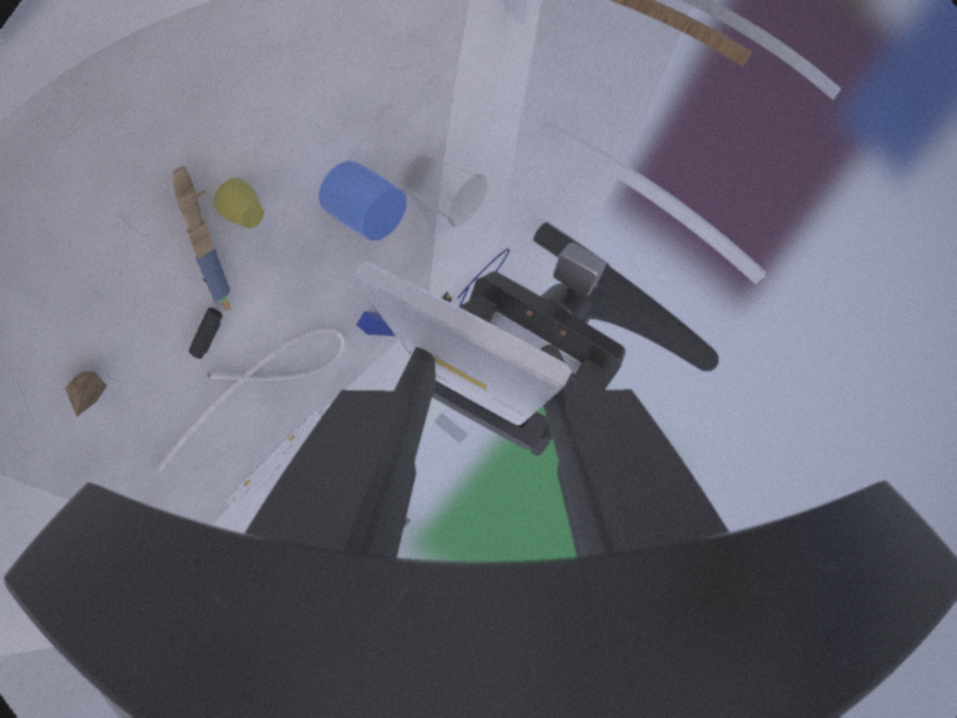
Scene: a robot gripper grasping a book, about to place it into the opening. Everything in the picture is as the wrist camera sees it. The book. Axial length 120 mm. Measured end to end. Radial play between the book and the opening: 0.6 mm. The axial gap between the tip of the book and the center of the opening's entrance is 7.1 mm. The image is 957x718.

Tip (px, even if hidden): (472, 394)
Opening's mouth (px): (477, 396)
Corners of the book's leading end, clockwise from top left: (427, 364), (522, 417), (518, 424), (423, 371)
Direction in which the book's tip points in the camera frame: [0.00, 0.25, 0.97]
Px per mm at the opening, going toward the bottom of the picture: 1.7
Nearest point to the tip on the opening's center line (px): (477, 394)
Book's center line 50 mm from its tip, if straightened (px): (467, 375)
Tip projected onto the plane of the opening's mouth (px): (472, 396)

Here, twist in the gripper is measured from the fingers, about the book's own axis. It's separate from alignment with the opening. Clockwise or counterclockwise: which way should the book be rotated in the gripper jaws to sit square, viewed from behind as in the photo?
Counterclockwise
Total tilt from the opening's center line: 0.1 degrees
